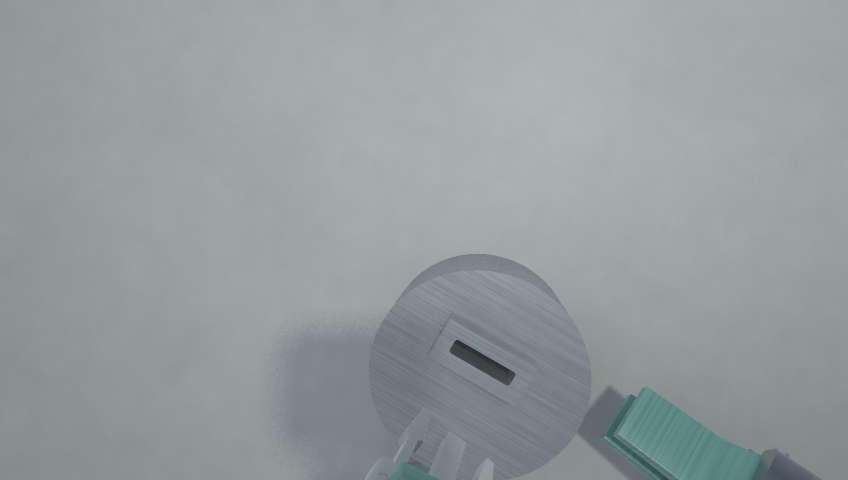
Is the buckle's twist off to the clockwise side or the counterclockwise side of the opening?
clockwise
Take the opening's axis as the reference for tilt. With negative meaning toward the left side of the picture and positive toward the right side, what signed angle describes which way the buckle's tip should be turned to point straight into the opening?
-8°
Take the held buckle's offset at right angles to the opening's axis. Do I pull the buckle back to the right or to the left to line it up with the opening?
right
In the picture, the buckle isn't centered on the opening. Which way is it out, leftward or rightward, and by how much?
Leftward, 7.5 mm
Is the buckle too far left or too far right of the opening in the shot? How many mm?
Left, 7.5 mm
